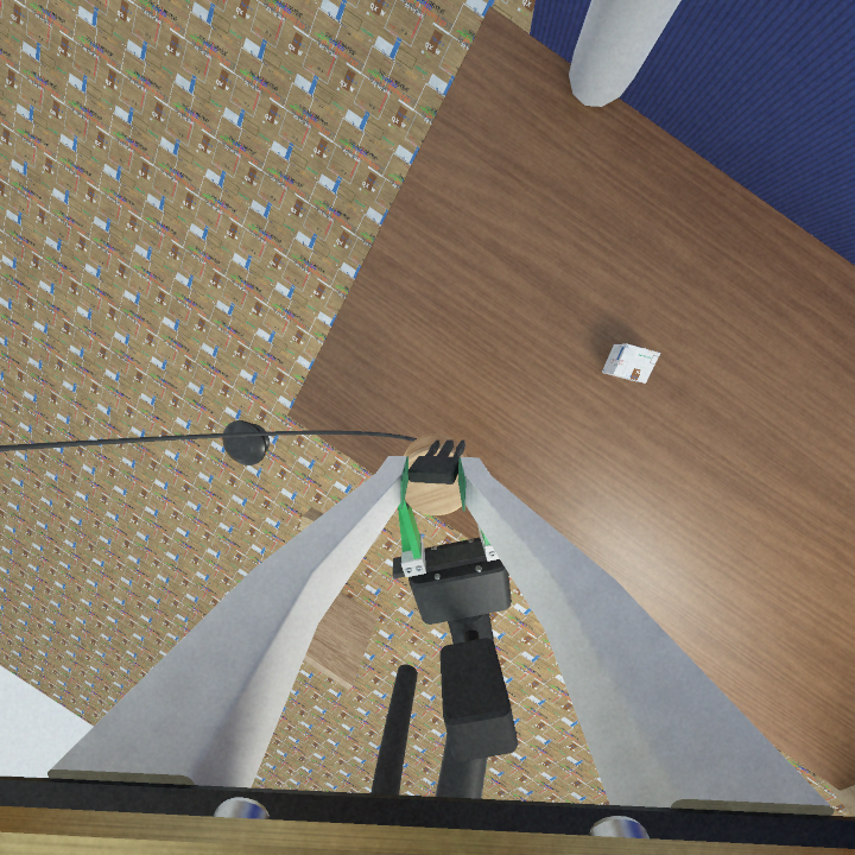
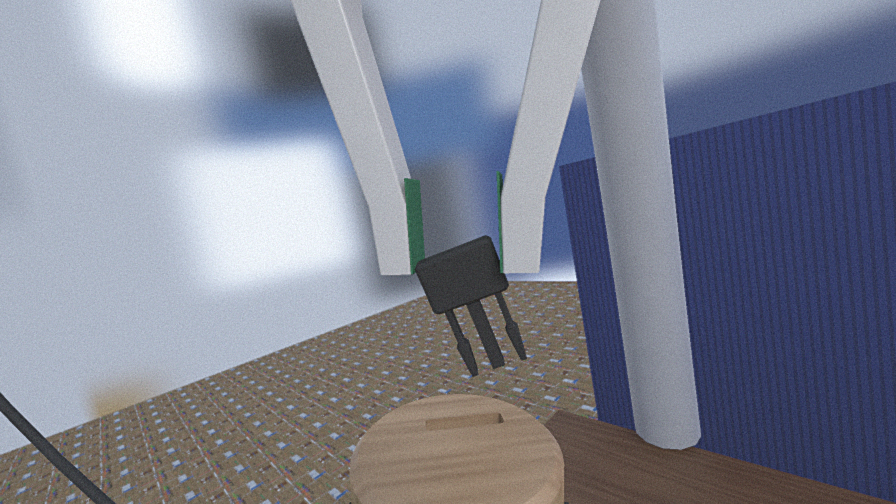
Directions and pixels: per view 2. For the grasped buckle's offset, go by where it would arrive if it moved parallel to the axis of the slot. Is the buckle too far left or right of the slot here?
right
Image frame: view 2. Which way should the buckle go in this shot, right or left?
It should go left.
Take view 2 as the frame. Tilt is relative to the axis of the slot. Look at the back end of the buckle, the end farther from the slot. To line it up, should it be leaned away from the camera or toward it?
Away
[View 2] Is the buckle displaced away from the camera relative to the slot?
Yes
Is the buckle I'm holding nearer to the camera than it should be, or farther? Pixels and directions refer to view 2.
It's farther than it should be.
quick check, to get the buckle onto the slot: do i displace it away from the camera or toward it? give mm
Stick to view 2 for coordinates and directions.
toward the camera, 19.3 mm
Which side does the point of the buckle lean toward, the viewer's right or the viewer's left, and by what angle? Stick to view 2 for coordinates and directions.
The viewer's right, 20°
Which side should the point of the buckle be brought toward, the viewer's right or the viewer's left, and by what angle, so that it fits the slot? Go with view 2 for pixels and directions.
The viewer's left, 20°
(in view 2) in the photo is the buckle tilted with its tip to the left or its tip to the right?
right
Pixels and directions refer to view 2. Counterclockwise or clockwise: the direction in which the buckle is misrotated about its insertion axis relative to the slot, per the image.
clockwise
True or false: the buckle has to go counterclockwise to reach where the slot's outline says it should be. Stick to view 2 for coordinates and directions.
True.
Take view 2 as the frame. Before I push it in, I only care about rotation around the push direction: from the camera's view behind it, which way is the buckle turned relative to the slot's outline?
Clockwise
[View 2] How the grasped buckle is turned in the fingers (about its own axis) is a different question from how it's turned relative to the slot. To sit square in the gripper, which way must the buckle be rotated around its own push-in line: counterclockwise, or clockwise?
It must be rotated clockwise, by 10 degrees.
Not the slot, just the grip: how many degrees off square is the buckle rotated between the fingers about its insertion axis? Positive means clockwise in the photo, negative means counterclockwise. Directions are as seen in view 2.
-10°
